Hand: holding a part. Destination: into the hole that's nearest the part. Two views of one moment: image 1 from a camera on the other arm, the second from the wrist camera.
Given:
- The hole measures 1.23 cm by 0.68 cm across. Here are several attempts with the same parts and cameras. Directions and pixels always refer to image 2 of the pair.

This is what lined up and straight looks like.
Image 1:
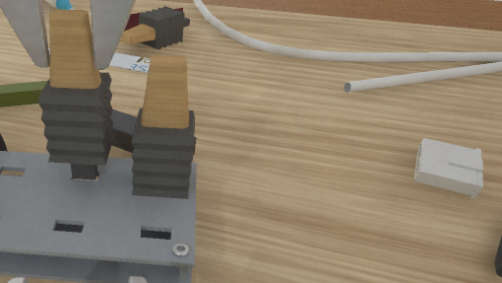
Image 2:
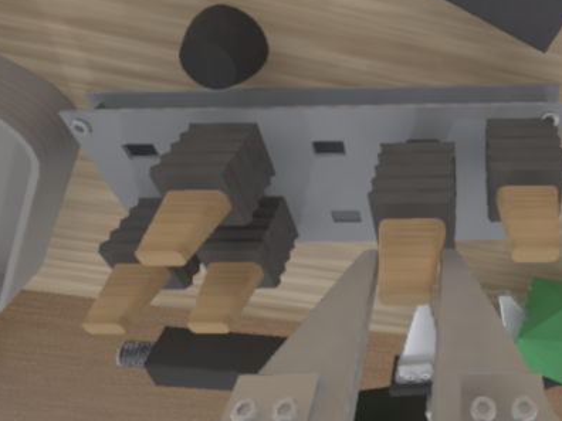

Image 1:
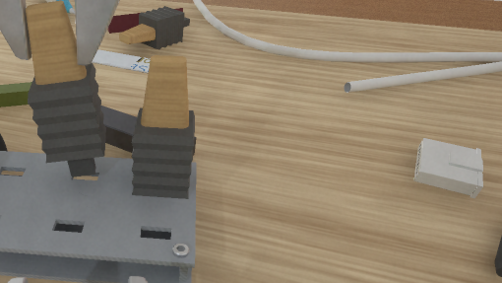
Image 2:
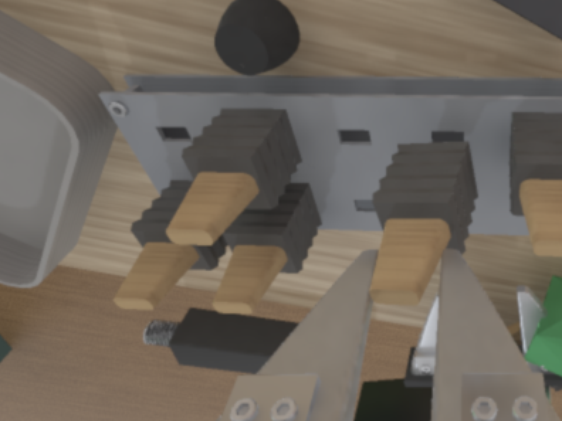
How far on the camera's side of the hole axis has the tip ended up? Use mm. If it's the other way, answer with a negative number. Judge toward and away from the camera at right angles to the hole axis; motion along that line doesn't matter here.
-1.7

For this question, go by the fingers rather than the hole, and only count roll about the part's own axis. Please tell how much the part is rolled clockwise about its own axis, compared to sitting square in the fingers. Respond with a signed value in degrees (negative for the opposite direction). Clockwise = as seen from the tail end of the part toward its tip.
-8

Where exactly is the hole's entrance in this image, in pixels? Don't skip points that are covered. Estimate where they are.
(448, 139)
